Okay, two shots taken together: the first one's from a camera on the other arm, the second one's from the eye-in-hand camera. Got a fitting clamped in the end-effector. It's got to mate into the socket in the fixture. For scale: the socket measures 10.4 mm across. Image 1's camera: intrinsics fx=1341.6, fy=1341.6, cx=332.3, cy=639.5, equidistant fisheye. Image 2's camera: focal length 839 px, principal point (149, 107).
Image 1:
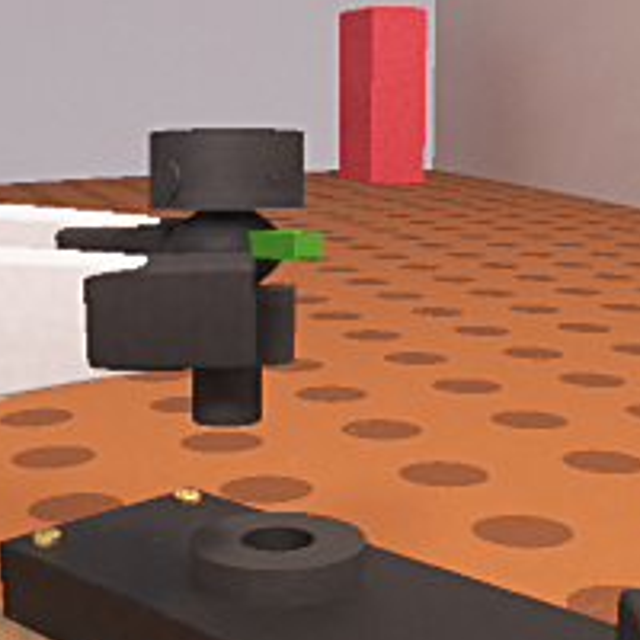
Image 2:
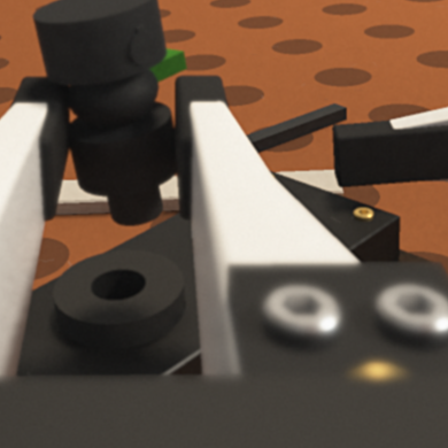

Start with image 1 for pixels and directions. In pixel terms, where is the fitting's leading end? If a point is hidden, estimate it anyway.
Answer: (227, 421)

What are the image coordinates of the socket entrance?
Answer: (277, 538)

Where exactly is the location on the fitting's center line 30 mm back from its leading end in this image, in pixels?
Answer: (226, 187)

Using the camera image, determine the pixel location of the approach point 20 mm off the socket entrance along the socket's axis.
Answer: (276, 396)

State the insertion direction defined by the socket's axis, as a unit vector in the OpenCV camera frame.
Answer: [-0.01, 0.92, 0.40]

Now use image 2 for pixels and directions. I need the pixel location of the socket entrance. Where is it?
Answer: (118, 284)

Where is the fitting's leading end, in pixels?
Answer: (137, 213)

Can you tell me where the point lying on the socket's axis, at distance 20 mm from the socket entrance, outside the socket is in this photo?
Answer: (106, 188)

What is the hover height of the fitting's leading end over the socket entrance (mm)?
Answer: 18.0 mm

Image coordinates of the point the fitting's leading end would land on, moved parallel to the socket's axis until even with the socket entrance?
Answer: (146, 302)

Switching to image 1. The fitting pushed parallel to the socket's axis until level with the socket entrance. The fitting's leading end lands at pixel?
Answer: (229, 552)

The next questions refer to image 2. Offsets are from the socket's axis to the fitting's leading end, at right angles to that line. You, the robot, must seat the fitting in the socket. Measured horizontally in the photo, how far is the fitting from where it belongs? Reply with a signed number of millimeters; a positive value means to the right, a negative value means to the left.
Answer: +4.8 mm

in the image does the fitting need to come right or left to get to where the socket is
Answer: left

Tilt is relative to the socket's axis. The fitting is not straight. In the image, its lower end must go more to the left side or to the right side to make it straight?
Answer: left

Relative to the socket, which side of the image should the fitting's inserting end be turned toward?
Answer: Left

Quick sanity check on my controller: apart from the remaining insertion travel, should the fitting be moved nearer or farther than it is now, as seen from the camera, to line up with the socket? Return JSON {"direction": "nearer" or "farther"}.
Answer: {"direction": "farther"}

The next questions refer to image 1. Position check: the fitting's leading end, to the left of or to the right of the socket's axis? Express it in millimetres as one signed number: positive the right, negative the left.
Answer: -6.5
